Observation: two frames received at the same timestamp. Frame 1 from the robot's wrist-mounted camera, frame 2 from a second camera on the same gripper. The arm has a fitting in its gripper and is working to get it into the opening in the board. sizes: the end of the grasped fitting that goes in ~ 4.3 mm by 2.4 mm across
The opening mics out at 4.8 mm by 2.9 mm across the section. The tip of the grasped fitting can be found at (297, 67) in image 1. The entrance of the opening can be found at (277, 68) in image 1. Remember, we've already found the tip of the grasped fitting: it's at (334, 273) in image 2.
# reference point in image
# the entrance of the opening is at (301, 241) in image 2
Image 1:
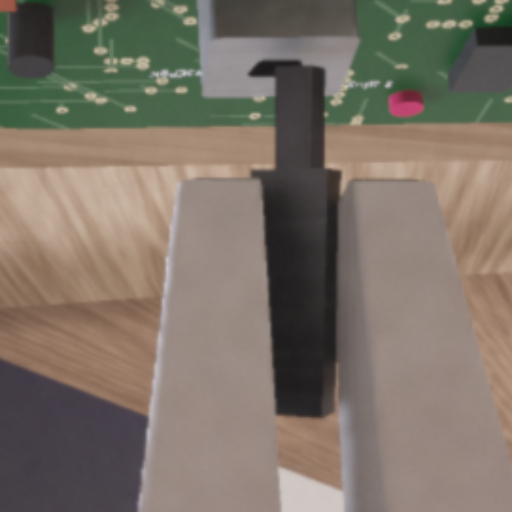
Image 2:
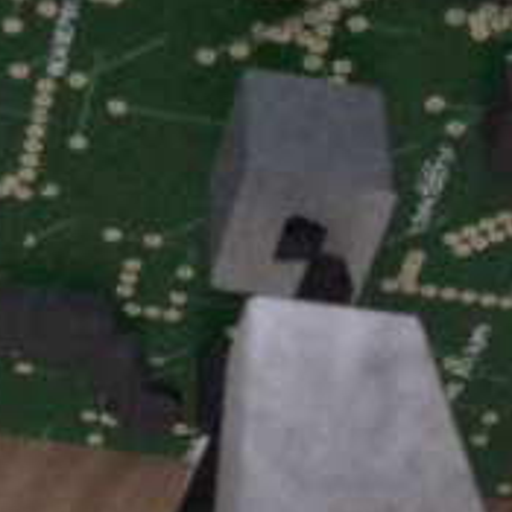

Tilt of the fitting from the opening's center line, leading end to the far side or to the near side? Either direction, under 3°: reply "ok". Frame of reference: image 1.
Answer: near side

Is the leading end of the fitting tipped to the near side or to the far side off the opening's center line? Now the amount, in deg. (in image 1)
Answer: near side, 20.4°

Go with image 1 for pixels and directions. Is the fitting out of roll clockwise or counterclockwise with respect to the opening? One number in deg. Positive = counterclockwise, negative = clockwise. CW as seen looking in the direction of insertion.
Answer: +26.8

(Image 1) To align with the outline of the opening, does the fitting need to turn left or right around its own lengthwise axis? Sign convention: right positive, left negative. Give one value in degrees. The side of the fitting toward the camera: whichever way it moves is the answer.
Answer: +26.8

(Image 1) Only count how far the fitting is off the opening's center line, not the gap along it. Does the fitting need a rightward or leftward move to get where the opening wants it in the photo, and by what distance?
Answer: Leftward, 1.6 mm

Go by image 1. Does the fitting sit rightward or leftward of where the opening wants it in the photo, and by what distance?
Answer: Rightward, 1.6 mm

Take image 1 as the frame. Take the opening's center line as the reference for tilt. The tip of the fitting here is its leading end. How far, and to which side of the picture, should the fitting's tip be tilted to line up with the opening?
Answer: 4.9° to the left

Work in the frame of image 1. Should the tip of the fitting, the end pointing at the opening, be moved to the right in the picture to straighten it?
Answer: No

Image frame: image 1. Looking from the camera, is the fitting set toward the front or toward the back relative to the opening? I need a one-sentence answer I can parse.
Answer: It is set toward the front.

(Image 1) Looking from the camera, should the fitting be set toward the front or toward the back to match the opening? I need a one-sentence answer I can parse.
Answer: It should be set toward the back.
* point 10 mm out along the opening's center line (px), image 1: (285, 176)
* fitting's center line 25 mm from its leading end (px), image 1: (294, 367)
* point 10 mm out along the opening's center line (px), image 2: (308, 368)
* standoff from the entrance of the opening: 1.3 mm
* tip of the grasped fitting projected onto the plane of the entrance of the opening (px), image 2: (333, 257)
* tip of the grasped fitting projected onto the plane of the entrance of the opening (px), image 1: (296, 53)

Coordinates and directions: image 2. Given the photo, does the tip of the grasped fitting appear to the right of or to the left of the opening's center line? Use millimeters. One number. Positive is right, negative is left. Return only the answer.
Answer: +2.1

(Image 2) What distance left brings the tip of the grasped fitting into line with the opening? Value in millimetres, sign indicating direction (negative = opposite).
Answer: +2.1

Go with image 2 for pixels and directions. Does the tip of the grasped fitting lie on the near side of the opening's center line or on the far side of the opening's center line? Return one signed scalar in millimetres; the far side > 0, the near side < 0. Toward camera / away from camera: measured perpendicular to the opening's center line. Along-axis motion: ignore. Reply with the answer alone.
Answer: +1.9

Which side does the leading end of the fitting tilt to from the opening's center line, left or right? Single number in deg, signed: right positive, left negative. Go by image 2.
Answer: +19.7

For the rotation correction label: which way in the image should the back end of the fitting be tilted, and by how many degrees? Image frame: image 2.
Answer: Right, 19.7°
